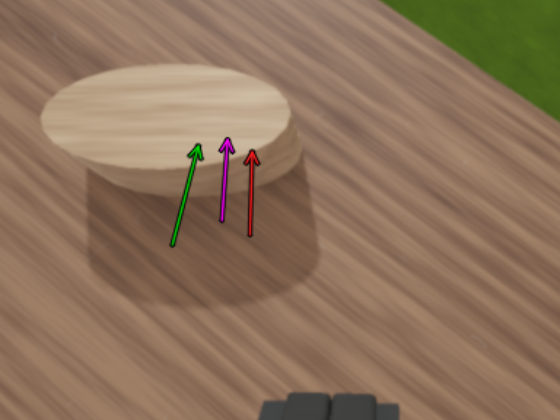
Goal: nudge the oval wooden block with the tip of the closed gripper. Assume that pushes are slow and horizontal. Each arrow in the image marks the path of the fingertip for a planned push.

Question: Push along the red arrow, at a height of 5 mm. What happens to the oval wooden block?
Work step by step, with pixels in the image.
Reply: The push goes from (250, 235) to (252, 151).
In the image, it goes mostly up.
The center of mass is at (180, 134). Projected to the push's height, it's at (191, 146).
The push's line passes right of the center of mass.
Pushing up, right of the center of mass, turns it counterclockwise.
Answer: It slides, and turns counterclockwise by about 20° (seen from above).
